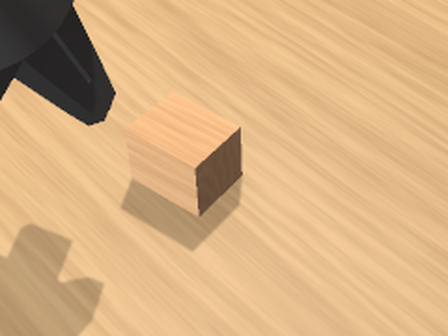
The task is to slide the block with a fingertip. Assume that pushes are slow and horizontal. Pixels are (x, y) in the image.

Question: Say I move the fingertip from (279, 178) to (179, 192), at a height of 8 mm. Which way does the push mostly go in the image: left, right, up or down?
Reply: left

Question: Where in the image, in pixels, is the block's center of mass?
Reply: (185, 153)

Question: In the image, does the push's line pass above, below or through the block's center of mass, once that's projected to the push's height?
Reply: Below it

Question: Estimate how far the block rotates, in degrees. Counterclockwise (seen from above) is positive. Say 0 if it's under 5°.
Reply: -29
